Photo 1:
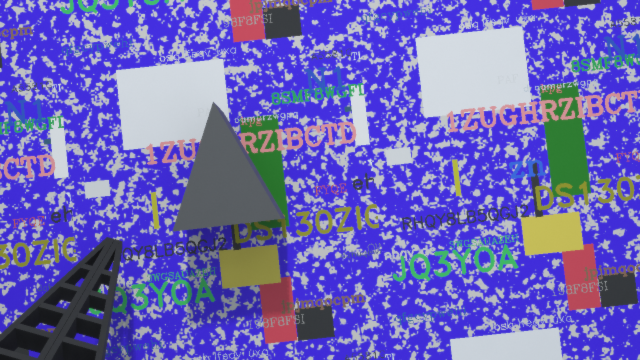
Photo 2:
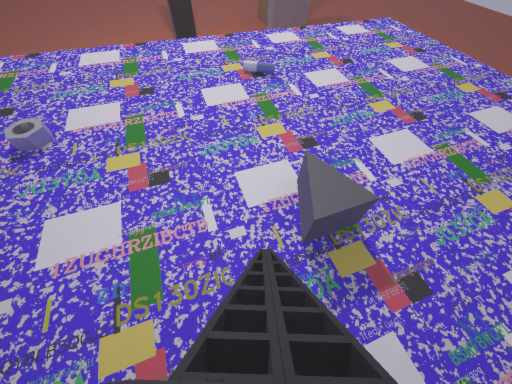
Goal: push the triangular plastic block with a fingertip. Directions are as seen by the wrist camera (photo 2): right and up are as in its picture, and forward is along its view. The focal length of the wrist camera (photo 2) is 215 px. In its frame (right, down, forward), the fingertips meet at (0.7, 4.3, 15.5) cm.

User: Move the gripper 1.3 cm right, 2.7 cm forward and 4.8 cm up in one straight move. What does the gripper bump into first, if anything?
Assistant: Nothing

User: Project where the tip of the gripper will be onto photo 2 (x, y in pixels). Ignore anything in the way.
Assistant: (279, 185)

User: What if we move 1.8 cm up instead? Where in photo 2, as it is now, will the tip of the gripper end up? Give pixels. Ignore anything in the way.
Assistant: (265, 226)

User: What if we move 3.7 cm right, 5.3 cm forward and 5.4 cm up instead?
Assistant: (300, 180)
